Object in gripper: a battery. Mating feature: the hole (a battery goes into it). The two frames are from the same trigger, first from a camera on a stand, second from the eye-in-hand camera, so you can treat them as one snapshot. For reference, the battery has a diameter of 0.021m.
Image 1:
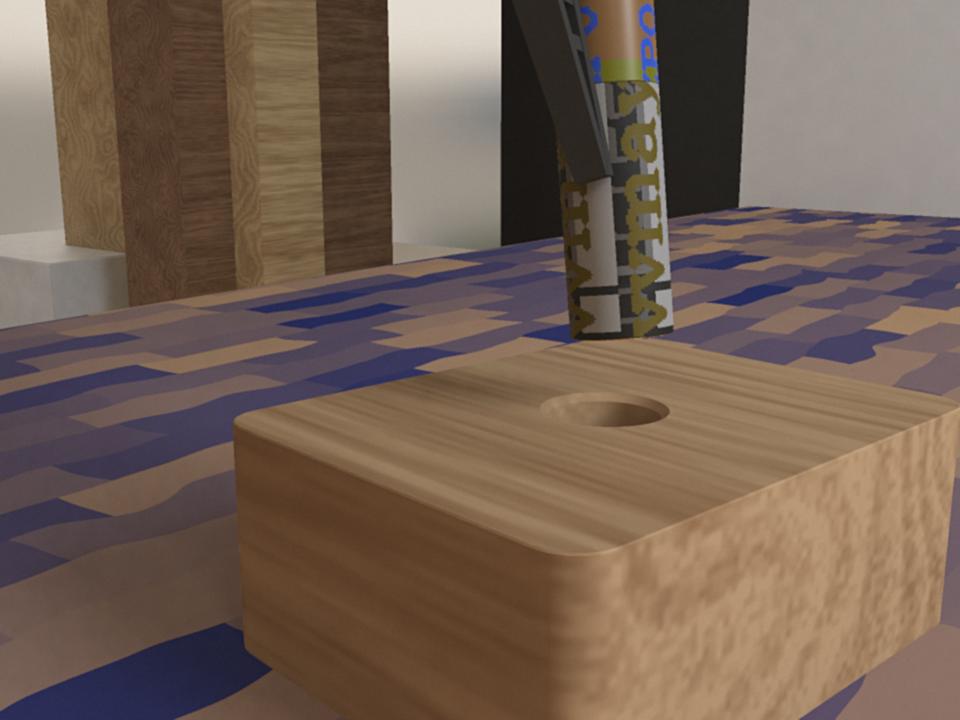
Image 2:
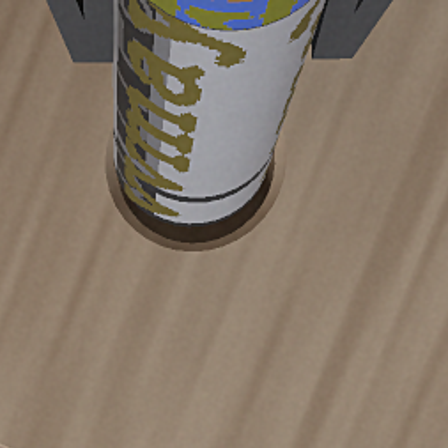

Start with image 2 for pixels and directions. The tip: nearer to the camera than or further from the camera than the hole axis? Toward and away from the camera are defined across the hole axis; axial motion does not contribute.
Nearer
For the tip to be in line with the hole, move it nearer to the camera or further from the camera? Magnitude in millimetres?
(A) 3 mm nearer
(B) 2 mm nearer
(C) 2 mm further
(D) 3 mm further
D
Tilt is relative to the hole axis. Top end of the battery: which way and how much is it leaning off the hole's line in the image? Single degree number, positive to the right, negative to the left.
5.6°
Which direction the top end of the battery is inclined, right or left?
It is inclined to the right.
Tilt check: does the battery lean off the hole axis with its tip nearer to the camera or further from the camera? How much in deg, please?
6.9° nearer
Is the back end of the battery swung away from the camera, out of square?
Yes
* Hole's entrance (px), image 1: (604, 408)
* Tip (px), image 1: (621, 336)
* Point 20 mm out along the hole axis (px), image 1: (606, 314)
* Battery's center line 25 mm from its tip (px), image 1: (613, 213)
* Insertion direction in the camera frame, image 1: [0.00, 0.98, 0.22]
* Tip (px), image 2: (190, 152)
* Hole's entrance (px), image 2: (195, 160)
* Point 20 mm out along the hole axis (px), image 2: (192, 116)
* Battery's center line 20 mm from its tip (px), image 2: (202, 79)
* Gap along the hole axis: 16 mm
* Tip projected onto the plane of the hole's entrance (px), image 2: (193, 183)
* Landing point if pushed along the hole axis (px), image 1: (619, 410)
